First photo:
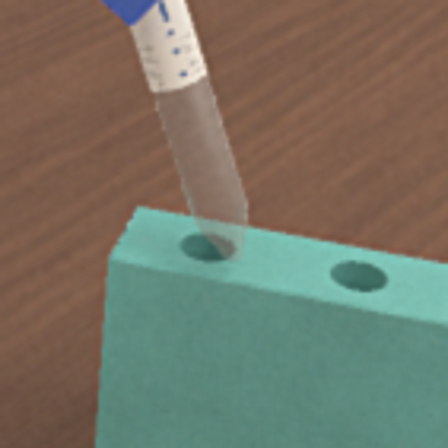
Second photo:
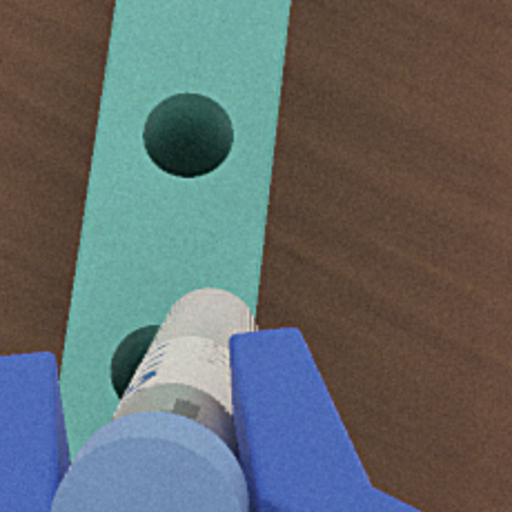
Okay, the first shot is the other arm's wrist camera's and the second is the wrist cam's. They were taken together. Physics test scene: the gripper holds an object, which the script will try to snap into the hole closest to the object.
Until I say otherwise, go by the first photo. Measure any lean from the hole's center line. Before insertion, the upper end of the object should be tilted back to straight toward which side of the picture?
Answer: Right

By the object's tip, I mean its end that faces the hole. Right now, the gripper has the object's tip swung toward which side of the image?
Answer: Right

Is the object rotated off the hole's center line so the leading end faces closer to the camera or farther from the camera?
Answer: closer

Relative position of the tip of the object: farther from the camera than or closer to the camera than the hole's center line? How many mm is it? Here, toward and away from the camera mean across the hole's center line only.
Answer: closer, 7.1 mm

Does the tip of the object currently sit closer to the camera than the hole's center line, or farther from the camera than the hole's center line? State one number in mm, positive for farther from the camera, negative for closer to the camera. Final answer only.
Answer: -7.1

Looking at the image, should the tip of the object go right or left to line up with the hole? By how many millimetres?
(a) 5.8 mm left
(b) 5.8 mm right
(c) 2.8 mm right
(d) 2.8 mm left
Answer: a
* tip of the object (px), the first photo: [235, 259]
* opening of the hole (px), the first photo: [207, 247]
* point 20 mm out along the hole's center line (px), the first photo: [217, 158]
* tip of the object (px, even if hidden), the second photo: [214, 319]
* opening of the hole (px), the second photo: [157, 371]
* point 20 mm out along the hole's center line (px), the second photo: [155, 338]
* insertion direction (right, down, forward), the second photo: [0.08, 0.28, 0.96]
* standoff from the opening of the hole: 2.0 mm
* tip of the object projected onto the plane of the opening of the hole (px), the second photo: [214, 323]
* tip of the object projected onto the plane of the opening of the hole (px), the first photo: [234, 268]
